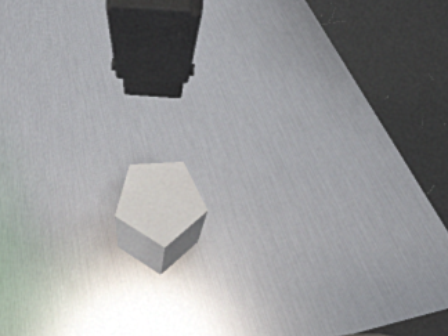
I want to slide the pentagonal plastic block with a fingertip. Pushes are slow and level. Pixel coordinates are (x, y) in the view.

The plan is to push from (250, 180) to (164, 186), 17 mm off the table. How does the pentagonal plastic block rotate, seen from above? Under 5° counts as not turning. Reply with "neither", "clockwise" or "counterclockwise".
counterclockwise
